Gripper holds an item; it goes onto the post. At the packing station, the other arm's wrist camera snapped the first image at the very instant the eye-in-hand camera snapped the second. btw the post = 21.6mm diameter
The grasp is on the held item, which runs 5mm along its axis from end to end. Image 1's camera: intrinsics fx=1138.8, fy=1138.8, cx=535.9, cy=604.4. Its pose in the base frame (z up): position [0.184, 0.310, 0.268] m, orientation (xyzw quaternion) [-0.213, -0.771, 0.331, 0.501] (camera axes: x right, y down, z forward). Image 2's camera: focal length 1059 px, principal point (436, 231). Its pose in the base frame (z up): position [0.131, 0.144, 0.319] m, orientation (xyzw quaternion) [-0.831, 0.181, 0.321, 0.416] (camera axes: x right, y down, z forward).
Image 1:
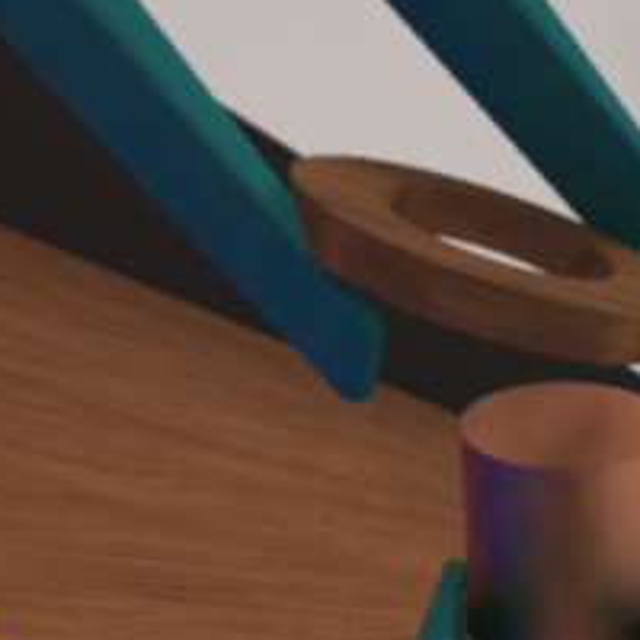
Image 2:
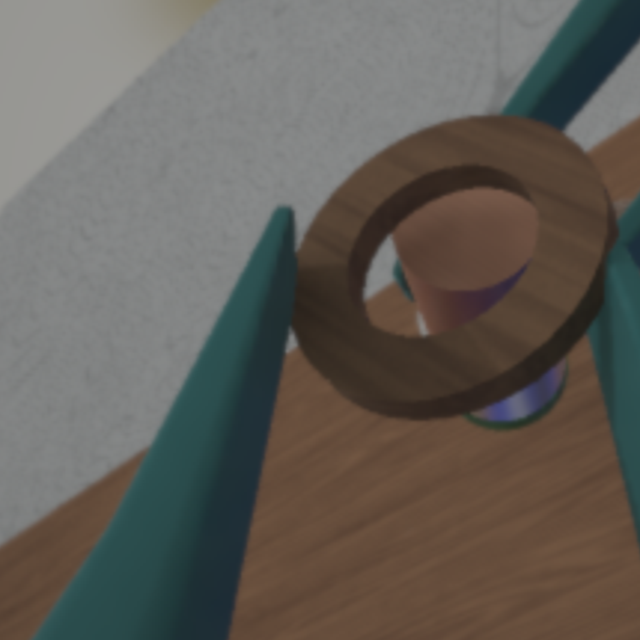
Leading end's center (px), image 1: (484, 277)
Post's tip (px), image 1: (566, 422)
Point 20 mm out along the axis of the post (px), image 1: (569, 220)
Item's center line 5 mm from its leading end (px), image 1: (498, 230)
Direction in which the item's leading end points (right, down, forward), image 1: [-0.31, 0.82, 0.47]
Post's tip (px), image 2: (466, 221)
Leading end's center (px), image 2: (455, 268)
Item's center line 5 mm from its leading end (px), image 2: (439, 246)
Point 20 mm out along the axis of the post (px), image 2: (447, 144)
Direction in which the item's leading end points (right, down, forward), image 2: [0.40, 0.57, 0.71]
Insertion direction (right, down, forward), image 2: [0.14, 0.47, 0.87]
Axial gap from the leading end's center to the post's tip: 12 mm
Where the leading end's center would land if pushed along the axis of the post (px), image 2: (466, 306)
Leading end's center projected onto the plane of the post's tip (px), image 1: (486, 384)
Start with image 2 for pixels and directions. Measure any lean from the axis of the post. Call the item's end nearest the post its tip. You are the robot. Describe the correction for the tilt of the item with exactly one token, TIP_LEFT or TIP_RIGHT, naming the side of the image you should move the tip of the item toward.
TIP_LEFT
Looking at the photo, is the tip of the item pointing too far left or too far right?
It's pointing too far right.
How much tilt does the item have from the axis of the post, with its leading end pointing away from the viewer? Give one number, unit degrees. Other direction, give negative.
-13
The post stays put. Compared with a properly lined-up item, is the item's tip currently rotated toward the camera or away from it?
The tip is rotated 13° toward the camera.
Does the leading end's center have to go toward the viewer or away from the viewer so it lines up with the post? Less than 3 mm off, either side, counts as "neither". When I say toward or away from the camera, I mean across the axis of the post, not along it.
Away
